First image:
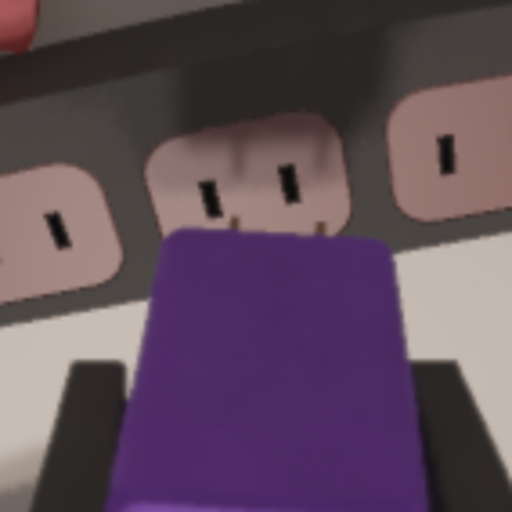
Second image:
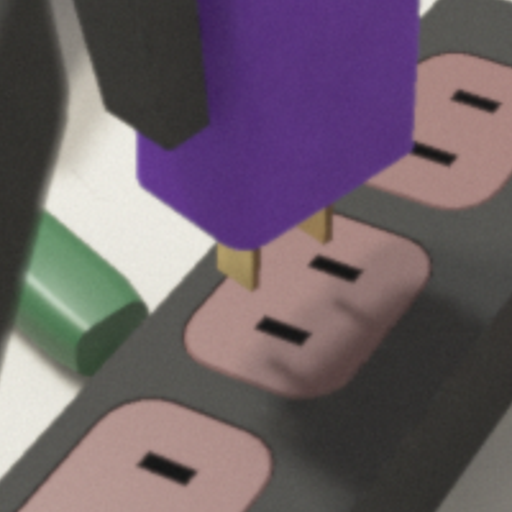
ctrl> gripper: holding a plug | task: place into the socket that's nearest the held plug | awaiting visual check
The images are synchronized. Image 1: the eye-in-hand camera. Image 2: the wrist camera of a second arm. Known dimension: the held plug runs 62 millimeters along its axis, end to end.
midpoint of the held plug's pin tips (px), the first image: (276, 235)
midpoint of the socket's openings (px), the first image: (250, 192)
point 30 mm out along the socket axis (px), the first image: (264, 317)
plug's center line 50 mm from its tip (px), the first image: (267, 484)
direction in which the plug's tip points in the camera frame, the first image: [0.10, -0.60, 0.79]
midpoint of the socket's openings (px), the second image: (309, 299)
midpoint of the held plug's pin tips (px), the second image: (275, 256)
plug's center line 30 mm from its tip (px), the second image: (278, 72)
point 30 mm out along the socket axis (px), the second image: (287, 128)
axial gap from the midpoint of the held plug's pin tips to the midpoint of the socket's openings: 9.7 mm
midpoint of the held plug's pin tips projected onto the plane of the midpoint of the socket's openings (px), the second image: (283, 309)
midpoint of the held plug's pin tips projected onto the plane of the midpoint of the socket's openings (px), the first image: (271, 199)

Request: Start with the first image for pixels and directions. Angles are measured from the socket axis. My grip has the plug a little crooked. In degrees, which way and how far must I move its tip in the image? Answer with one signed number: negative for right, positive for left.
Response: 5°

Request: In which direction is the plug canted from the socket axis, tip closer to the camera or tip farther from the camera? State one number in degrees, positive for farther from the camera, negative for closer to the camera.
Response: +4

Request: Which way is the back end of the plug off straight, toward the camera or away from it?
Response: Toward the camera, by 4°.

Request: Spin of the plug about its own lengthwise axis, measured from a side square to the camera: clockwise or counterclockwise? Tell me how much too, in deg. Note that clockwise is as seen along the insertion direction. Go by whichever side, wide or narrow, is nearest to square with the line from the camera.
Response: clockwise, 2°

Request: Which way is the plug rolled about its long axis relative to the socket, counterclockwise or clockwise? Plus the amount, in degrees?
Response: clockwise, 13°

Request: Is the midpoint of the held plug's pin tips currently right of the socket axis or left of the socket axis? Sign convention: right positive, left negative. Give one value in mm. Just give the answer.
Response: +3.2

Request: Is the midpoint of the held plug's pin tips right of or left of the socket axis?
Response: right

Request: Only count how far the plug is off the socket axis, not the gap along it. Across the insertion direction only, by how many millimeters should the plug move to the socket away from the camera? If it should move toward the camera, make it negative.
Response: -1.9 mm
